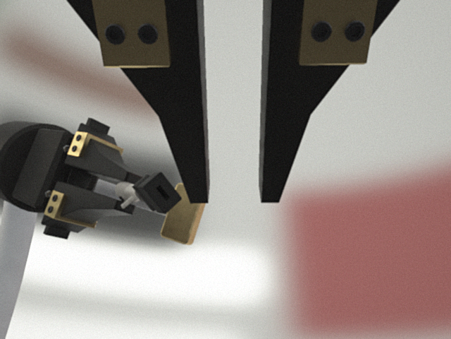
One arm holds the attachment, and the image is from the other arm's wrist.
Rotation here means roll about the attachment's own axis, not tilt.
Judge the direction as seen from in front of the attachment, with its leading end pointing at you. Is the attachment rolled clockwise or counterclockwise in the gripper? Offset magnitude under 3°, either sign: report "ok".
clockwise

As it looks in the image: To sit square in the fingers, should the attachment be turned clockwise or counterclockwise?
counterclockwise

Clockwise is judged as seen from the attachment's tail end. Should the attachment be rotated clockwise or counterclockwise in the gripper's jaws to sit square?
clockwise
